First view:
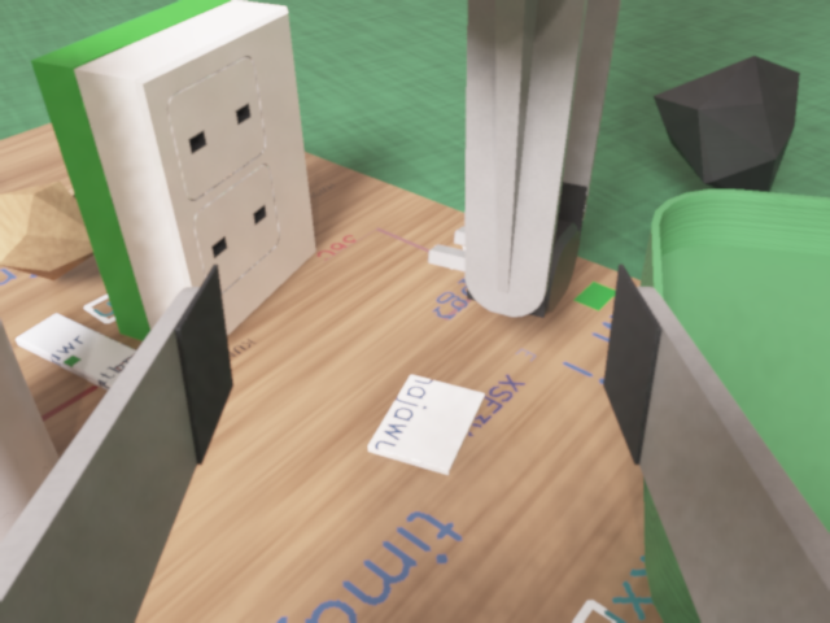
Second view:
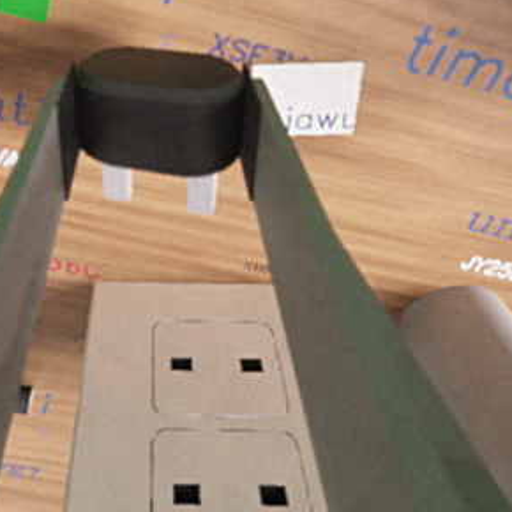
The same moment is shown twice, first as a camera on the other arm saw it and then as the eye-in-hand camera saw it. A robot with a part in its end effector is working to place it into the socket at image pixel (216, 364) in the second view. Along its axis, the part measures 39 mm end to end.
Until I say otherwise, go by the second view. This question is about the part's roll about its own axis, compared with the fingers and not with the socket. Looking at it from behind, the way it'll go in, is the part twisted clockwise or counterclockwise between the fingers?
clockwise

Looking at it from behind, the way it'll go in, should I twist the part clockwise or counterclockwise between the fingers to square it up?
counterclockwise

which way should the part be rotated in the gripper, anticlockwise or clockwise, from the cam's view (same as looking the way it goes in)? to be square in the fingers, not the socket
anticlockwise

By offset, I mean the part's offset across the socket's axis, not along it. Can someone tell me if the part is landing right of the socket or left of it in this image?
It's landing left of it.

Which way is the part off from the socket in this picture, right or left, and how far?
Left, 19.4 mm

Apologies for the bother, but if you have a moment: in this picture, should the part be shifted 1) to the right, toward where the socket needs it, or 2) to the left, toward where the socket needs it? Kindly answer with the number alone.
1

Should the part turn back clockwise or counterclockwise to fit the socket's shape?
counterclockwise
